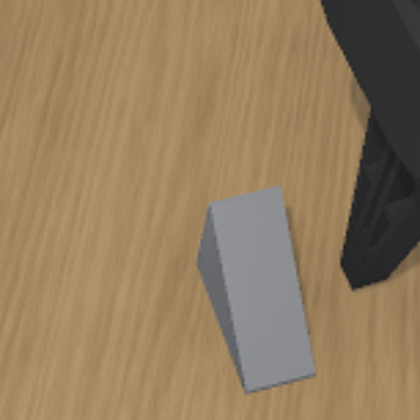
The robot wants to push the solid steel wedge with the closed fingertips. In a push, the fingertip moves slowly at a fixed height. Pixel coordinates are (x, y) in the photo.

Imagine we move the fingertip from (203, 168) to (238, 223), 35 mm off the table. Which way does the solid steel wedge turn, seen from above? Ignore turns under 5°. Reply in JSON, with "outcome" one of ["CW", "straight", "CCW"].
{"outcome": "straight"}
